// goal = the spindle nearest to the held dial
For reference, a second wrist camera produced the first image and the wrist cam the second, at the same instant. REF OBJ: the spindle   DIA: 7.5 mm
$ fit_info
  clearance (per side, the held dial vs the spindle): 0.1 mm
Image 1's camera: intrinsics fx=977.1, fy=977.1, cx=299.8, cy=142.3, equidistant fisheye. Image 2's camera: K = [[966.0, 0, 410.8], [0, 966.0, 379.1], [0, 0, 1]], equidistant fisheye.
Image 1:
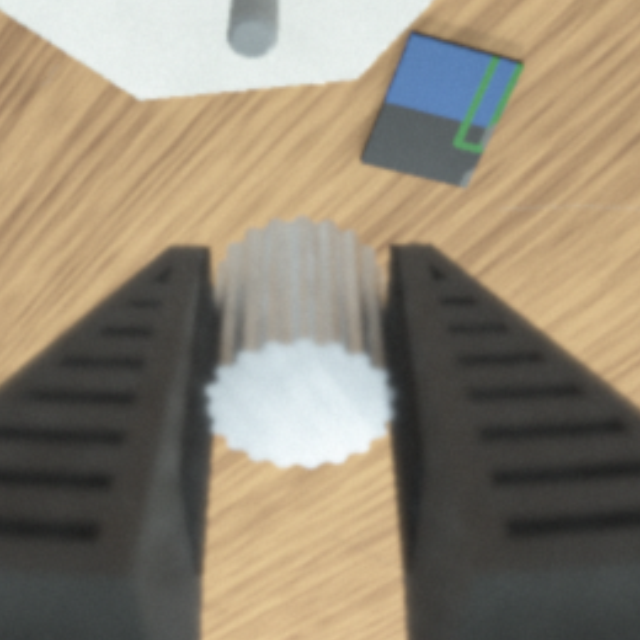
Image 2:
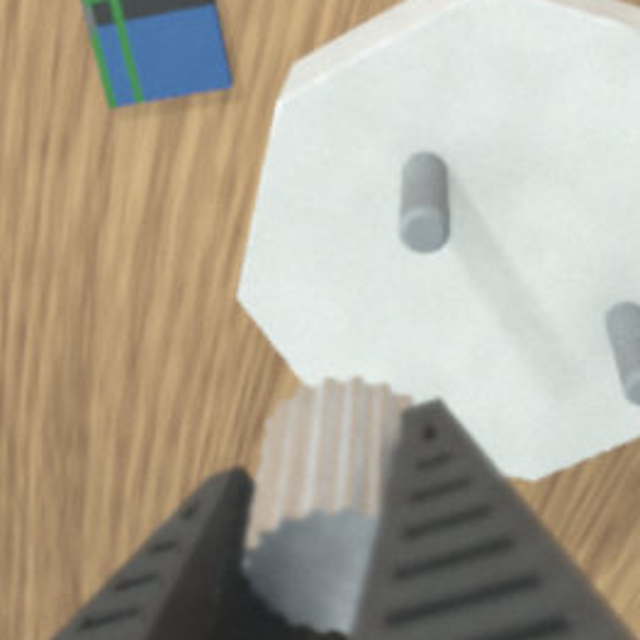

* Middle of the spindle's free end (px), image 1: (252, 39)
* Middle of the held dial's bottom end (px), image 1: (299, 282)
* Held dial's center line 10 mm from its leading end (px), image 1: (299, 349)
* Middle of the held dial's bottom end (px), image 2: (350, 443)
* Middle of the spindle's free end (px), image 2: (424, 233)
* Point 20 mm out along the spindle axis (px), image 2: (423, 307)
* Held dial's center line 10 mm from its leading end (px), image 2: (345, 513)
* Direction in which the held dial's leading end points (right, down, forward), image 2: [0.00, -0.62, 0.78]
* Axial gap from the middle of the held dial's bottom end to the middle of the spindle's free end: 47.0 mm
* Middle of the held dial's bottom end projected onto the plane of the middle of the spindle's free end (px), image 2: (372, 231)
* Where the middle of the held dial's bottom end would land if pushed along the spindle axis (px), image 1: (298, 58)
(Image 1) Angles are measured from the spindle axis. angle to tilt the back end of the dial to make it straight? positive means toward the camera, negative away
-2°
